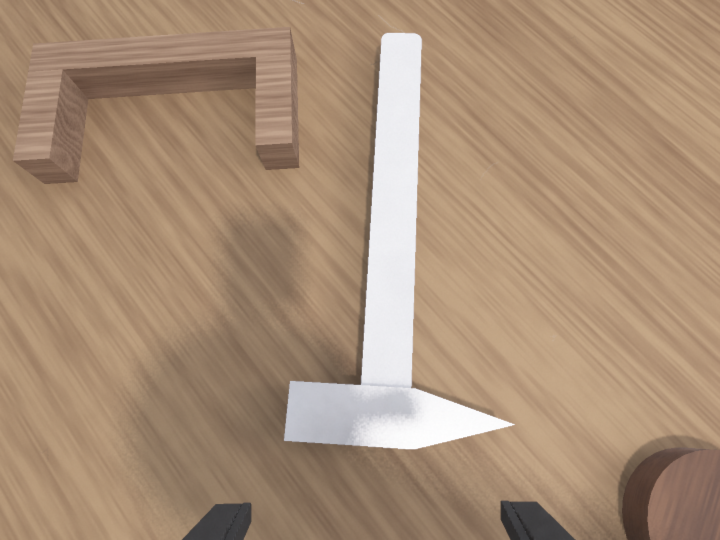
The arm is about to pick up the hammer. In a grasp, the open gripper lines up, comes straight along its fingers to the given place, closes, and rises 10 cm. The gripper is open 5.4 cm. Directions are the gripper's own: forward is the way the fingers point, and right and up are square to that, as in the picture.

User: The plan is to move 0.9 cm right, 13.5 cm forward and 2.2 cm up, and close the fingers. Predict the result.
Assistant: The fingers miss it, and close on air.

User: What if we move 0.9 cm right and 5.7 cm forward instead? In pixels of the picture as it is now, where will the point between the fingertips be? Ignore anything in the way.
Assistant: (399, 419)

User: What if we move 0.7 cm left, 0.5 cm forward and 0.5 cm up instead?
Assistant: (343, 476)
